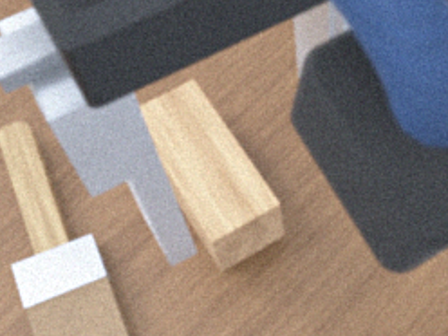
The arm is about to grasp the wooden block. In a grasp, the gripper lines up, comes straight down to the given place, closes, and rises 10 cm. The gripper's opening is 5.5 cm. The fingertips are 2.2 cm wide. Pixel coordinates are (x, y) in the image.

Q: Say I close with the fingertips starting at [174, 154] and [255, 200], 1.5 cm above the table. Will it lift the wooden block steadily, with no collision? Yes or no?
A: No
